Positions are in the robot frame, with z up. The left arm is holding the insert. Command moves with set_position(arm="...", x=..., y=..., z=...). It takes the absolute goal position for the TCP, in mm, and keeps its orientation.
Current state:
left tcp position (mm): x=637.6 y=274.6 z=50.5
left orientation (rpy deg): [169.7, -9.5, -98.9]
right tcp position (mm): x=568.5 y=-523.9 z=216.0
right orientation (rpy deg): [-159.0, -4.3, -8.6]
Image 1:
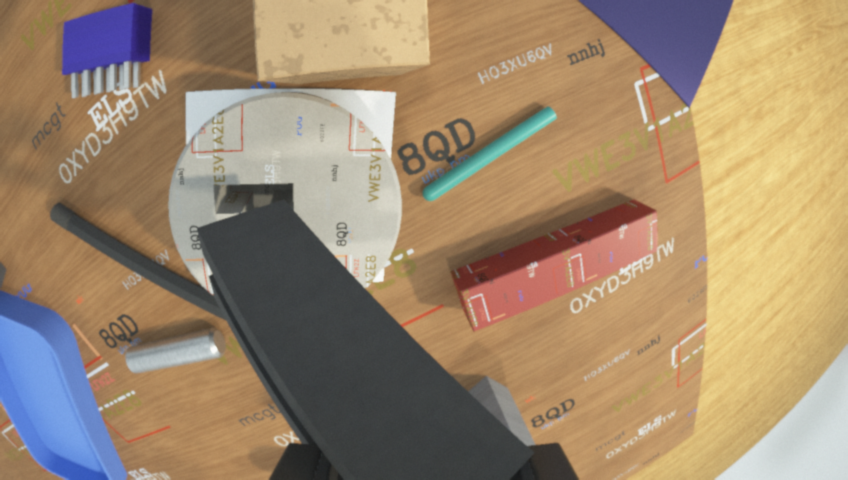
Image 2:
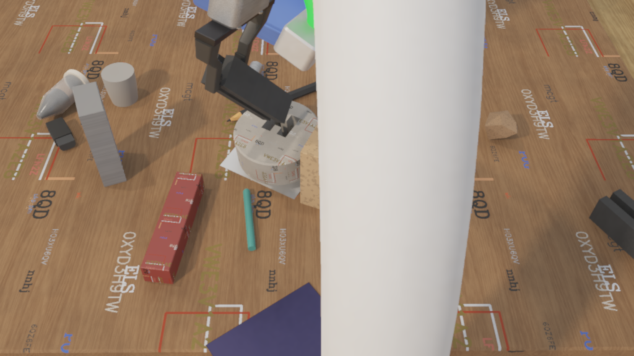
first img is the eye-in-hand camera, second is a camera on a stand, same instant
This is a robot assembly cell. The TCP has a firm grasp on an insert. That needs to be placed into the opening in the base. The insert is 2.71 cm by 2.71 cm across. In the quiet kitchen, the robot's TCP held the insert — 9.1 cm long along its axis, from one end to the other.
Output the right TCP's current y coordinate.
-523.9 mm
